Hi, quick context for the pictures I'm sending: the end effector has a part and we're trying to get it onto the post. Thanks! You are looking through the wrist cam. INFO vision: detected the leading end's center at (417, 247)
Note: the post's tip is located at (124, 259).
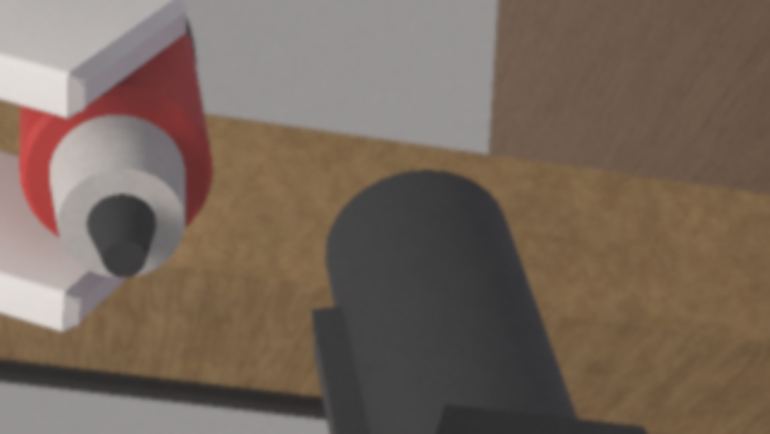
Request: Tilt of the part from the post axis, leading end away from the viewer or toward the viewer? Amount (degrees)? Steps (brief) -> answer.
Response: If it were straight, the part would be seen about 32° from end-on
It's seen about 36° from end-on
Its rear end leans 36 - 32 = 4° away from the viewer, so its leading end points toward the viewer
=> Toward, 4 degrees
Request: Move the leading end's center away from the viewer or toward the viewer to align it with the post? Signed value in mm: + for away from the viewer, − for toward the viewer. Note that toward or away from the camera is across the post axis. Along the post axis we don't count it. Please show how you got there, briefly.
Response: Leading end at (417, 247), post at (124, 259)
Gap along the axis ≈ 0.7 mm
Pushed straight on, it lands at (415, 243)
Its miss has a component of 42.9 px away from the viewer
Scale that way ≈ 9.87 px/mm
Offset = 42.9 / 9.87 = 4.3 mm
=> -4.3
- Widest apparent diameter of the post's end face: 44 px
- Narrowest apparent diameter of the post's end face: 37 px
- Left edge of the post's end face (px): (103, 263)
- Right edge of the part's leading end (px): (508, 229)
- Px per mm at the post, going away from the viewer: 10.1
